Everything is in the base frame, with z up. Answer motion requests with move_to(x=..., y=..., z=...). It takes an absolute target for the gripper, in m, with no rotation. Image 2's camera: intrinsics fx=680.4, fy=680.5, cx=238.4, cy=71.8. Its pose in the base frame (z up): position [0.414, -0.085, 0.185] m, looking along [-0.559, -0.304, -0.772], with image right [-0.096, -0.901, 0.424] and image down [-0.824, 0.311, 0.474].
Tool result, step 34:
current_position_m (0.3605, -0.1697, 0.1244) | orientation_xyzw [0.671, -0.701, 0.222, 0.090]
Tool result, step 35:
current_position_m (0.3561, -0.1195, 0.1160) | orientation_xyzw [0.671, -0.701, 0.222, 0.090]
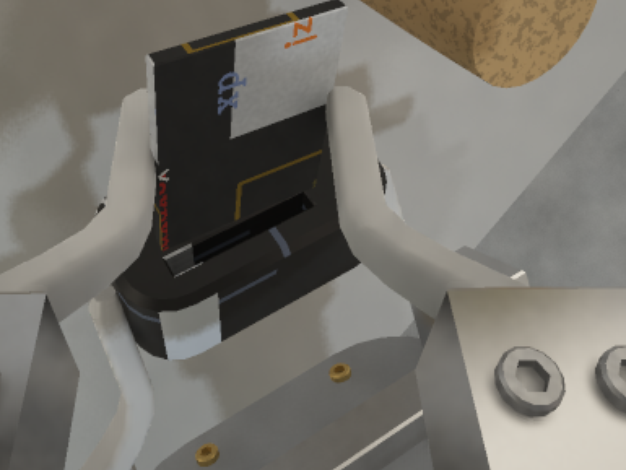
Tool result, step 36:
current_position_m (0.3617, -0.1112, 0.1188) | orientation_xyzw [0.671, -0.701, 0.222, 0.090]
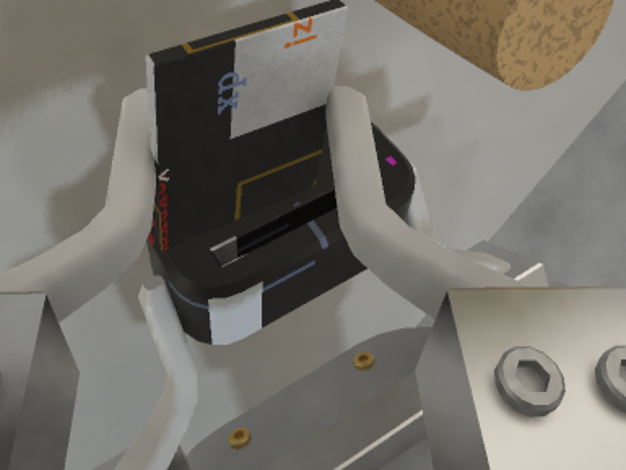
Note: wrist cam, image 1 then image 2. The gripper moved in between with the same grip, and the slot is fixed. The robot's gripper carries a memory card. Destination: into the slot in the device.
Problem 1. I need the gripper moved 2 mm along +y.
move_to(x=0.3617, y=-0.1092, z=0.1188)
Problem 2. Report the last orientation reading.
[0.671, -0.701, 0.222, 0.090]
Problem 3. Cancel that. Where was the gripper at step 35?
(0.3561, -0.1195, 0.1160)
